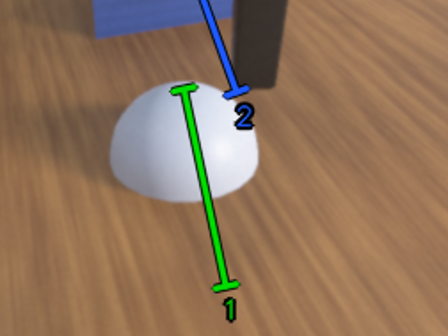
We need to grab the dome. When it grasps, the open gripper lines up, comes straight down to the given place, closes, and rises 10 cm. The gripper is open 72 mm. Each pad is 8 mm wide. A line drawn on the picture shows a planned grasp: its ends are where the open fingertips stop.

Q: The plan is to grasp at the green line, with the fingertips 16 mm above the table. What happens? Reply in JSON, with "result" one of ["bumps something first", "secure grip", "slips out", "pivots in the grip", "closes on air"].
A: {"result": "bumps something first"}
